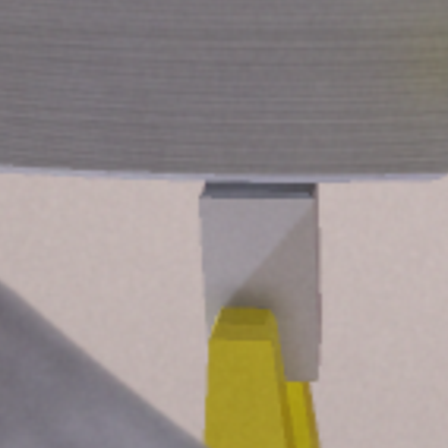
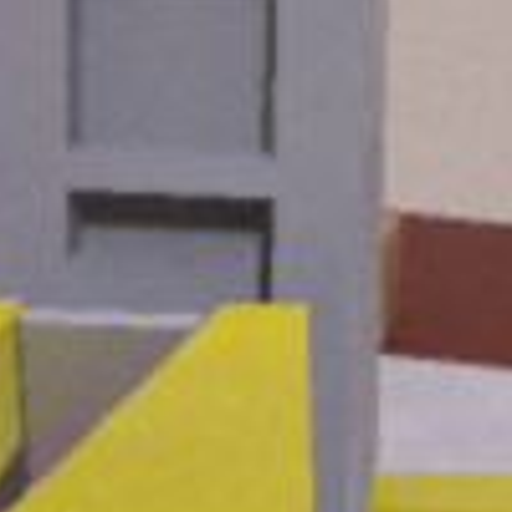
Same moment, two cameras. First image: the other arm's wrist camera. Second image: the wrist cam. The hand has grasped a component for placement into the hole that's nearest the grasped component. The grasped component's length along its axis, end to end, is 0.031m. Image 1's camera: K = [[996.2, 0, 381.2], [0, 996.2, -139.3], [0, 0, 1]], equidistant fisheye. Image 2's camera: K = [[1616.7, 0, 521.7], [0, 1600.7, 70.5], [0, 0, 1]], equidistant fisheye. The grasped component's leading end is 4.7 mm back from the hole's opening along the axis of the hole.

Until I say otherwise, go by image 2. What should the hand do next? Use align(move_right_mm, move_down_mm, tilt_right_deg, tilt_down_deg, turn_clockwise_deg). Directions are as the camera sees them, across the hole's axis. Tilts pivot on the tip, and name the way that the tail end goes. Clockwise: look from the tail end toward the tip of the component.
align(-1.9, -0.8, 0, 0, 1)
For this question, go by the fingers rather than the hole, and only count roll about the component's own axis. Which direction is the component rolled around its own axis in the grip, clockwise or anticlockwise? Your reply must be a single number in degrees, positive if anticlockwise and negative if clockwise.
-1
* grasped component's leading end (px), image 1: x=260, y=175
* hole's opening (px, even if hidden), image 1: x=256, y=140
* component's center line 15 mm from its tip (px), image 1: x=264, y=268
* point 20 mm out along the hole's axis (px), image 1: x=260, y=264
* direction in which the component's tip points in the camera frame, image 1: [0.00, -1.00, -0.01]
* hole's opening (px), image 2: x=168, y=296
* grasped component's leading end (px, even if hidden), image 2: x=178, y=315
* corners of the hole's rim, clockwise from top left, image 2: x=65, y=189, x=273, y=198, x=272, y=400, x=69, y=389
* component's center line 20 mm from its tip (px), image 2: x=136, y=371
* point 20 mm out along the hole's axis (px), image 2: x=126, y=348
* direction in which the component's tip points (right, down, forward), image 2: [-0.02, -0.10, 0.99]
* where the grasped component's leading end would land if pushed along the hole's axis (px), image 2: x=186, y=303
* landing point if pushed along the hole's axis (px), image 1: x=260, y=144
